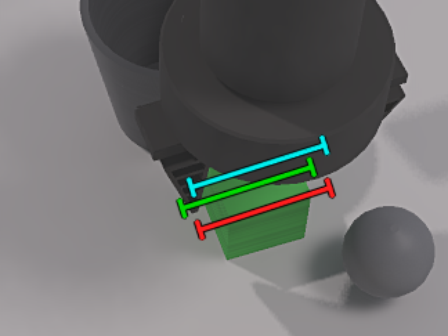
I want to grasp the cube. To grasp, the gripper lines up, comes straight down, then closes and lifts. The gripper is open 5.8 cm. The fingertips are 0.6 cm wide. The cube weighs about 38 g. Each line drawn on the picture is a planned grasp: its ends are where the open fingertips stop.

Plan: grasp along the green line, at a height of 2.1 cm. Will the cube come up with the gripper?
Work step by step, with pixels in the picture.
Open fingertips: (182, 208) and (311, 167)
Way in: clear.
The fingers overlap it by 1.4 cm from their tips.
Width at the pads: 3.4 cm
Once gripped, the pads press on it head-on.
Weight: about 38 g
Center of mass: (253, 193), 0.2 cm horizontally from the middle of where it's gripped
The pads can hold that.
Answer: Yes.
